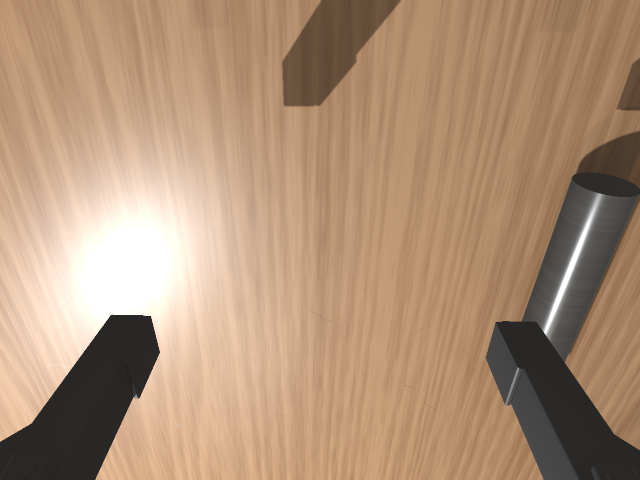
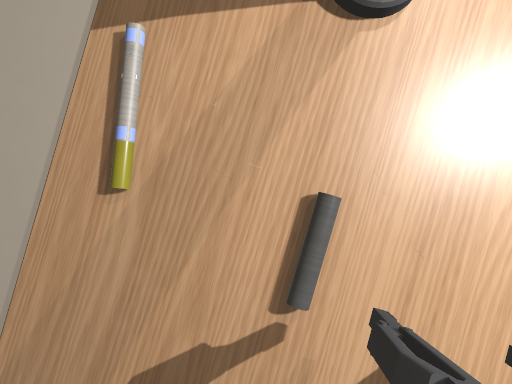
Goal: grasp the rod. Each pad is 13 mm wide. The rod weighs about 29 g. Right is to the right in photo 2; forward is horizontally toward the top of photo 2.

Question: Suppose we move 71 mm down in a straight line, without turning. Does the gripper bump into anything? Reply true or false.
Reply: true
